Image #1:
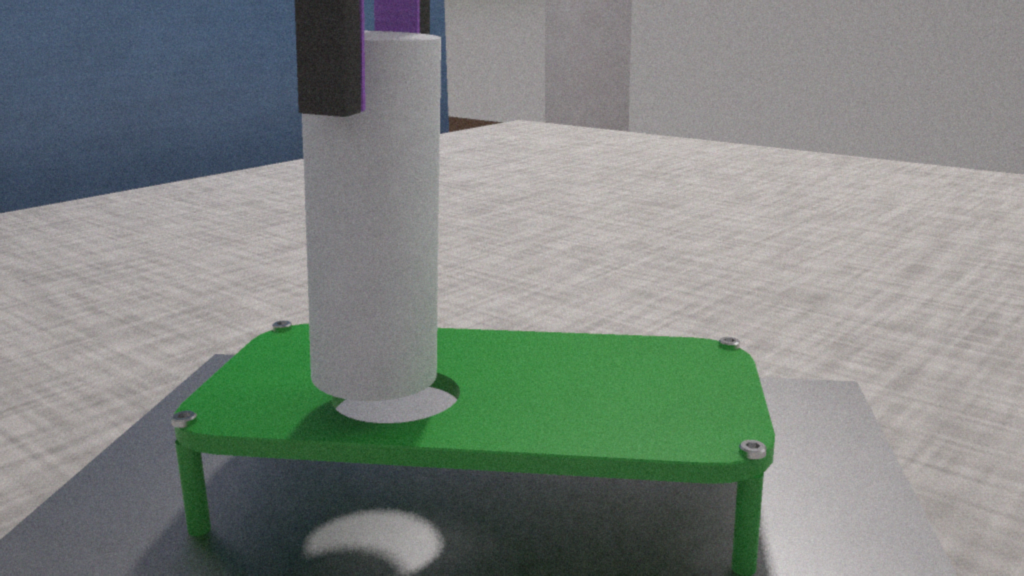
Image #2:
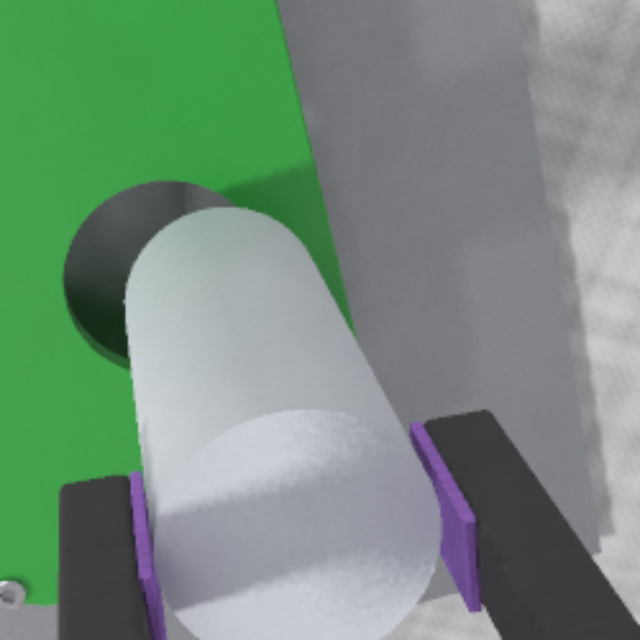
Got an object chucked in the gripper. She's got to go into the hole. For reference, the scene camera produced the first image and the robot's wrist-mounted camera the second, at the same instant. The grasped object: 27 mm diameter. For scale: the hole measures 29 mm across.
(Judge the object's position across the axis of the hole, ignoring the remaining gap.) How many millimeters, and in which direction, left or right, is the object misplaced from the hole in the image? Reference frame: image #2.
7 mm, right

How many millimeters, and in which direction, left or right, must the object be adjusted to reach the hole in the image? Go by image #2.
7 mm, left

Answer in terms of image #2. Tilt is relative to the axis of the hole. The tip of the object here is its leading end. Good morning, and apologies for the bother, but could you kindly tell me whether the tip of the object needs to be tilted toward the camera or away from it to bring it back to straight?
Toward

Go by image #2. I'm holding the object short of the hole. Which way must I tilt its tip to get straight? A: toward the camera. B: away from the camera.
A

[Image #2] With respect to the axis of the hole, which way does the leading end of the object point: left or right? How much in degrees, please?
0 degrees

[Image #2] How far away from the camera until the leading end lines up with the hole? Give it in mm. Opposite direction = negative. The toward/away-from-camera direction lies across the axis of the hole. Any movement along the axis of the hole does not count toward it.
-3

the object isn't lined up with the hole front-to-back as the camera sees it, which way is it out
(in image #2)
back, away from the camera

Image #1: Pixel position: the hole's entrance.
[396, 394]

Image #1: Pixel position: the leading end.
[374, 373]

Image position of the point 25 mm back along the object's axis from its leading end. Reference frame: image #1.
[373, 264]

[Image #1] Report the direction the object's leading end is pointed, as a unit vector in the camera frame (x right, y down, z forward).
[-0.04, 0.95, 0.32]

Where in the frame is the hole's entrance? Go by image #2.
[165, 281]

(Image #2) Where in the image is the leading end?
[223, 304]

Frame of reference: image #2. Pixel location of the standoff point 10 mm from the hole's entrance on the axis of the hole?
[171, 307]

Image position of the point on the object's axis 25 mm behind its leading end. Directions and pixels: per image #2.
[243, 368]

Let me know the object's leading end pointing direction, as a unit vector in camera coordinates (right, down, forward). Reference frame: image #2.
[-0.06, -0.44, 0.90]

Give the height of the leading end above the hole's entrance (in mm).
8

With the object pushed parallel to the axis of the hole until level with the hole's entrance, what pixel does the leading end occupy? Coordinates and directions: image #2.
[217, 284]

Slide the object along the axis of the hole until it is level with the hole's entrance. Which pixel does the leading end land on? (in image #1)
[376, 406]
